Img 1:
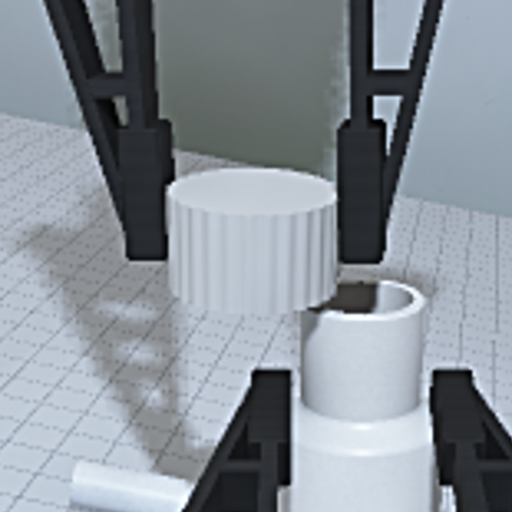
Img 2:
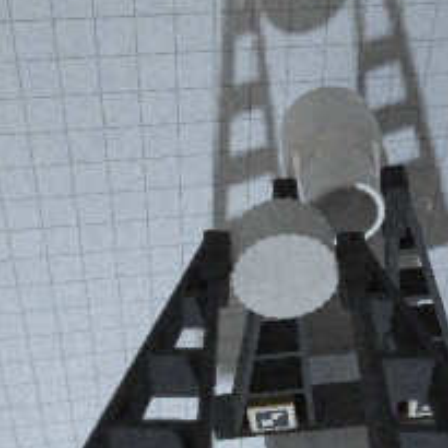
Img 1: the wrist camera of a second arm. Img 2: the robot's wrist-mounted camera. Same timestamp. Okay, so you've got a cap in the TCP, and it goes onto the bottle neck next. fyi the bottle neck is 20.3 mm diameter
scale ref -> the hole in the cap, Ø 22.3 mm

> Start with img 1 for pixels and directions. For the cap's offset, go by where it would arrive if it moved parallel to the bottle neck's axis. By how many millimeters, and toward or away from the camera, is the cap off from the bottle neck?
3.7 mm toward the camera.

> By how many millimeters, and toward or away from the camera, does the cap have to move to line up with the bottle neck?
3.7 mm away from the camera.

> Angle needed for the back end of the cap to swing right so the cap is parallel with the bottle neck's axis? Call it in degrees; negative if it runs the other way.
-2
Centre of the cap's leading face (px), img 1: [253, 284]
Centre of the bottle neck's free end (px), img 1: [362, 297]
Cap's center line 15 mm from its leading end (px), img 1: [254, 192]
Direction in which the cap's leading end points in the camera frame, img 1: [-0.03, 0.89, 0.45]
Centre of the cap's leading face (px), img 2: [280, 240]
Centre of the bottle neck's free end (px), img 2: [346, 214]
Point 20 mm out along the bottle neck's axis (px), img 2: [356, 259]
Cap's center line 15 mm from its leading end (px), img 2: [285, 277]
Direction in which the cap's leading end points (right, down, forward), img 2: [-0.05, -0.63, 0.78]
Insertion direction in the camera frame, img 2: [-0.02, -0.61, 0.79]
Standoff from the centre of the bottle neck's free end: 0.0034 m
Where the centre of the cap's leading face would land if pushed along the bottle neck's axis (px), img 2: [279, 233]
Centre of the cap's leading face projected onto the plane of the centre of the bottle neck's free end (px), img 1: [253, 304]
